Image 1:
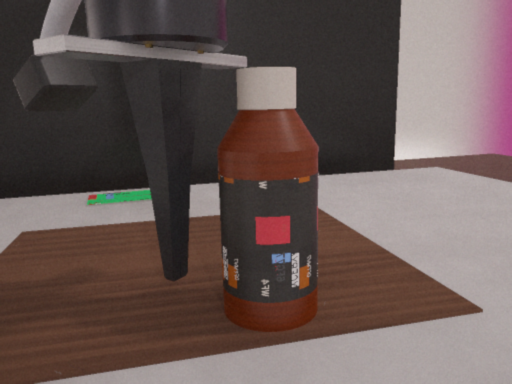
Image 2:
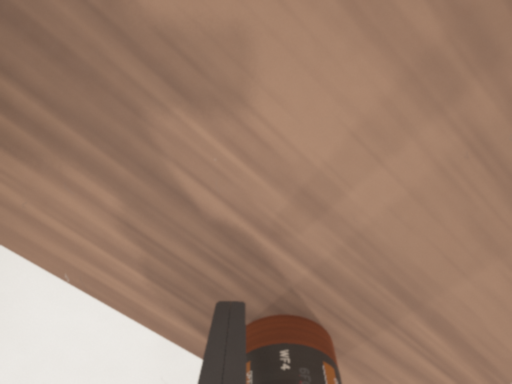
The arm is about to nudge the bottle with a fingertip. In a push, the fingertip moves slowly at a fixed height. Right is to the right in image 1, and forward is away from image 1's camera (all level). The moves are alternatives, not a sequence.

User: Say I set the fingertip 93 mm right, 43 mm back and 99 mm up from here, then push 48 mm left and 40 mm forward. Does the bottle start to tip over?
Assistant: Yes.

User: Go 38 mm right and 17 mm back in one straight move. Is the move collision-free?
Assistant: No.

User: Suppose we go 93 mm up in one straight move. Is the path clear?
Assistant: Yes.
